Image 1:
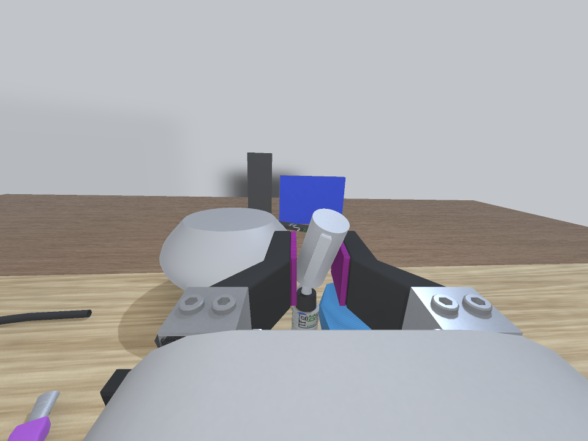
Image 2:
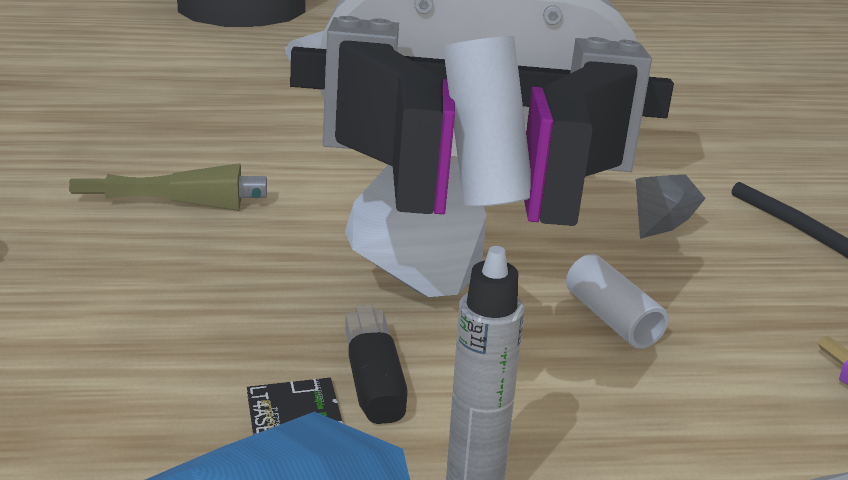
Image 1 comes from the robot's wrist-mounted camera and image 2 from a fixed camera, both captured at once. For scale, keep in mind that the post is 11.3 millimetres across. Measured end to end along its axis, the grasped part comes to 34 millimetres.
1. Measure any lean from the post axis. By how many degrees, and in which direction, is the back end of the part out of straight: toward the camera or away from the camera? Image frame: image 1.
21°, toward the camera

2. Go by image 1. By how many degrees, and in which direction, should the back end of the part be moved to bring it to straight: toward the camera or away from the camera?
21°, away from the camera

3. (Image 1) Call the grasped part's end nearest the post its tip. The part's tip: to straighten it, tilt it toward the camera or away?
Toward, by 21°.

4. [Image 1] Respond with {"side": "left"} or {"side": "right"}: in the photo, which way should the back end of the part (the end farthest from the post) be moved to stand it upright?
{"side": "left"}

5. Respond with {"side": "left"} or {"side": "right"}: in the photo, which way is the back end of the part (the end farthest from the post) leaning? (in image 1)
{"side": "right"}

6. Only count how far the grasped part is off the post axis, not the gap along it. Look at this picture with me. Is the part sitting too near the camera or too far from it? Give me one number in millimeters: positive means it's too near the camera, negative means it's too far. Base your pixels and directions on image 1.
+7.0 mm

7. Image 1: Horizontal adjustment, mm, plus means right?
-0.7 mm

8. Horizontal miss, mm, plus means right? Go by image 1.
0.7 mm

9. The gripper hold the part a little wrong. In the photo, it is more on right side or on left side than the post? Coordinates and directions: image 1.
Right side
